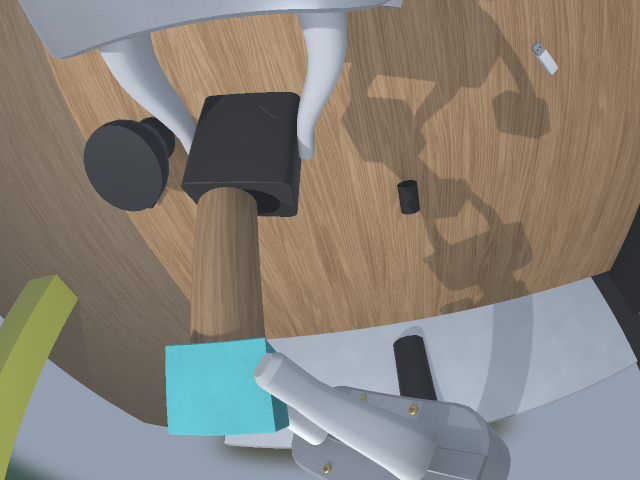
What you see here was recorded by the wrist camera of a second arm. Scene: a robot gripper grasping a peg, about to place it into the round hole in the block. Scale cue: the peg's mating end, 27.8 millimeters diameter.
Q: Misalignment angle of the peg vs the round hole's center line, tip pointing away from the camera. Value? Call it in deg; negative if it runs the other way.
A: 17

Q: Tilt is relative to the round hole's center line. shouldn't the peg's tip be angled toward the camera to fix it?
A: yes

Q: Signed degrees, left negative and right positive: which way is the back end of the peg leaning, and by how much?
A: +6°

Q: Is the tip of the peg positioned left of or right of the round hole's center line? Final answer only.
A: left

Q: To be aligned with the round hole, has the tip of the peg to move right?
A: yes

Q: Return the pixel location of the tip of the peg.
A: x=227, y=207

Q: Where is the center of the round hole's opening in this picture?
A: x=251, y=202

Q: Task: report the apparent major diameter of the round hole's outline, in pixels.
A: 60 px

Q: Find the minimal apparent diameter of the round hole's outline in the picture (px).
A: 23 px

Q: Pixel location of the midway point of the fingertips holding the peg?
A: x=231, y=355

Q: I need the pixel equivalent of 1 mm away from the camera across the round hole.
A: 0.8

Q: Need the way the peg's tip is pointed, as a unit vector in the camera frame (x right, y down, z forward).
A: [-0.15, -0.84, 0.52]

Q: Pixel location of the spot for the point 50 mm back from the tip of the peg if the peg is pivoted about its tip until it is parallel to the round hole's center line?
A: x=214, y=317

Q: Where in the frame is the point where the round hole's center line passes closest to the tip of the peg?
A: x=249, y=211

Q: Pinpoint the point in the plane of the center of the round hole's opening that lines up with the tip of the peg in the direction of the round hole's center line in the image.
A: x=228, y=198
